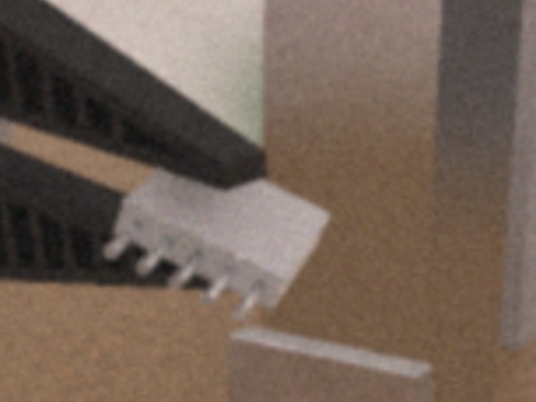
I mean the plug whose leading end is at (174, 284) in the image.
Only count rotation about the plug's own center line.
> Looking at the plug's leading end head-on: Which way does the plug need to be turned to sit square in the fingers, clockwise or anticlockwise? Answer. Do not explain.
anticlockwise

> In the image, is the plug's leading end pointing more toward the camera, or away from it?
toward
